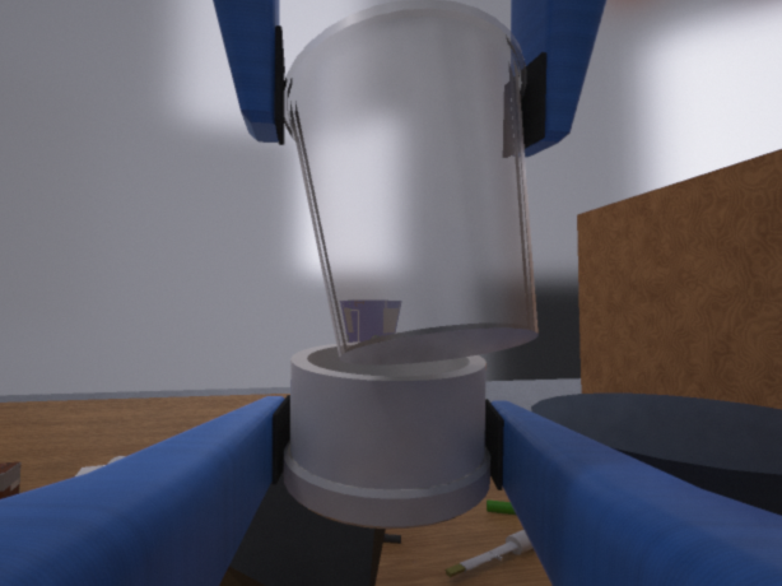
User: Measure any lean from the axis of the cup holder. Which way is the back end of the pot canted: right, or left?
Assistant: It's canted left.
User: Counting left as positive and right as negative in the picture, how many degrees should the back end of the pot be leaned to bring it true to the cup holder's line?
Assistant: -7.8°
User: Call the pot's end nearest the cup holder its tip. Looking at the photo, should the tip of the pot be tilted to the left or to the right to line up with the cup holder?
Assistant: To the left.
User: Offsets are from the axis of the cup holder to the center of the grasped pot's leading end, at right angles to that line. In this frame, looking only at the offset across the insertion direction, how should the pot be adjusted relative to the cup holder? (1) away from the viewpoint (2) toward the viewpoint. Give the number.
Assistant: 1
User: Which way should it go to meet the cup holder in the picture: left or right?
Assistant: Left
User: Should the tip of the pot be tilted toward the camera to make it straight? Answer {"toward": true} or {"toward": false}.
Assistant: {"toward": false}
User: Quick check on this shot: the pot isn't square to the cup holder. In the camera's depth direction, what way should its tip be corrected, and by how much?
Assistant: Away from the camera, 18.5°
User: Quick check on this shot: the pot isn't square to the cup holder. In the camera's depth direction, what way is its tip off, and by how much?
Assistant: Toward the camera, 18.5°
